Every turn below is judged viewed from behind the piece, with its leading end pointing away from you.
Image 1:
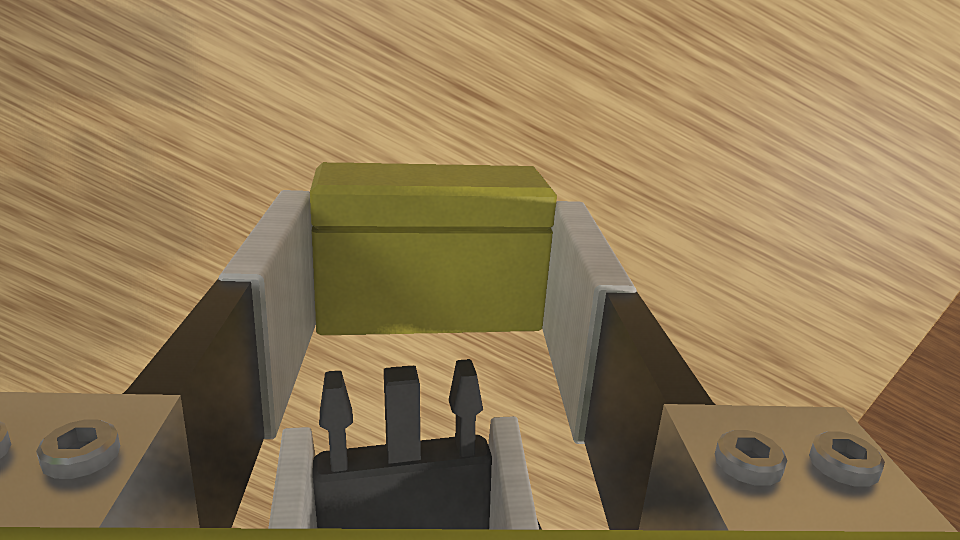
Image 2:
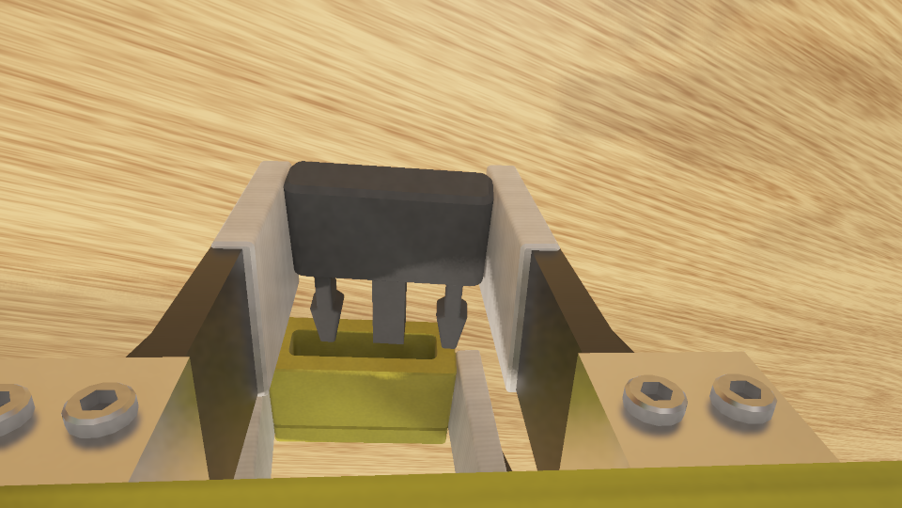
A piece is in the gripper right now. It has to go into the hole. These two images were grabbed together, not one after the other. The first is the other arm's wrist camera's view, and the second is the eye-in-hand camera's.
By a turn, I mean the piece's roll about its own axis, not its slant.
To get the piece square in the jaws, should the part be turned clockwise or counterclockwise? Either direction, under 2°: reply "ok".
counterclockwise
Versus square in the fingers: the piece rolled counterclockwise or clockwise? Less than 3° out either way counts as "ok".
clockwise
